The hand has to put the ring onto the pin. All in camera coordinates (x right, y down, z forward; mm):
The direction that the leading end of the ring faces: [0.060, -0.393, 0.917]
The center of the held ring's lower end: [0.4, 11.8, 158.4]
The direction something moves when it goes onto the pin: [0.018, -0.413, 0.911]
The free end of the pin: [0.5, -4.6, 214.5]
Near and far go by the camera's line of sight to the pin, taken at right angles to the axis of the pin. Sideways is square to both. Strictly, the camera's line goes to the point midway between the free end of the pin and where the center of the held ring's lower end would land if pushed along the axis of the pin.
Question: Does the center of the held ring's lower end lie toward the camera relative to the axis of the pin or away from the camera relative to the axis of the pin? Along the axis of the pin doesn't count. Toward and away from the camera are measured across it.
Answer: toward
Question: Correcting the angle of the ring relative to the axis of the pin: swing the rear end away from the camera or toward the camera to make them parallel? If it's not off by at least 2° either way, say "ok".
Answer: ok
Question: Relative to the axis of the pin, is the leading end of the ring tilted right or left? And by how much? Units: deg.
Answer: right, 2.4°
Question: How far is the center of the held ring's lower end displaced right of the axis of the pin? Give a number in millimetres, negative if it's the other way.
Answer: 1
